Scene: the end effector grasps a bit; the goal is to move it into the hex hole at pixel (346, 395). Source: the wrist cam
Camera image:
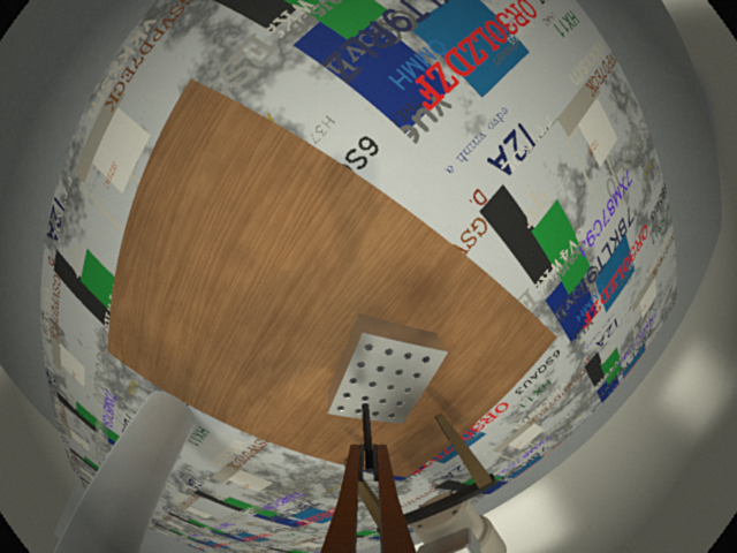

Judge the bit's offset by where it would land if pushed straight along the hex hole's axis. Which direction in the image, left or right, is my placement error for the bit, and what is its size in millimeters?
Right, 13.0 mm
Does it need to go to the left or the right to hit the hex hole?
left
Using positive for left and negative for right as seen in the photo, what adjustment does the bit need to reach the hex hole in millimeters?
+13.0 mm
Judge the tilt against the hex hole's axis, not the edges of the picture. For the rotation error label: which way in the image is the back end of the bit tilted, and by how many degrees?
Left, 4°
